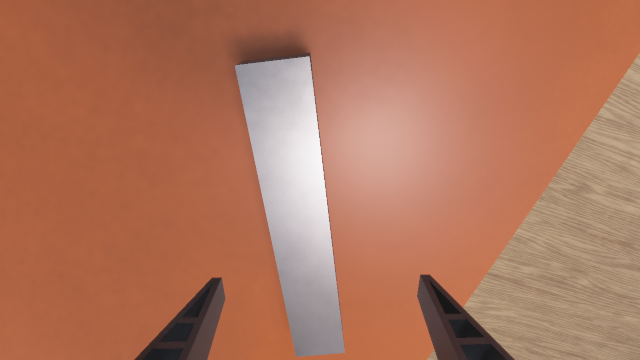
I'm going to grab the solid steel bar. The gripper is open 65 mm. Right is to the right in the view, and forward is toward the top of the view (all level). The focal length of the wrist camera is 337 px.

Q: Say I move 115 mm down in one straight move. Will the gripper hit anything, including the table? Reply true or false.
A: true

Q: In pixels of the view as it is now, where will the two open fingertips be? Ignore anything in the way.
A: (268, 160) and (370, 158)

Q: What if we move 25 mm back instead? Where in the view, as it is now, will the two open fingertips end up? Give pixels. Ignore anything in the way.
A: (231, 340) and (410, 338)

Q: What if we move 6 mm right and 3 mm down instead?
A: (242, 281) and (432, 279)

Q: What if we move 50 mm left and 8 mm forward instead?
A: (65, 269) and (267, 266)

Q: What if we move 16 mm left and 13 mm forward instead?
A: (168, 257) and (373, 254)

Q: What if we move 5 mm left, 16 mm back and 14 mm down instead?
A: (225, 293) and (391, 291)

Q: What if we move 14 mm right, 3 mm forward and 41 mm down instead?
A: (278, 215) and (425, 213)

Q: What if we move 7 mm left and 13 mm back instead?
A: (208, 315) and (394, 313)
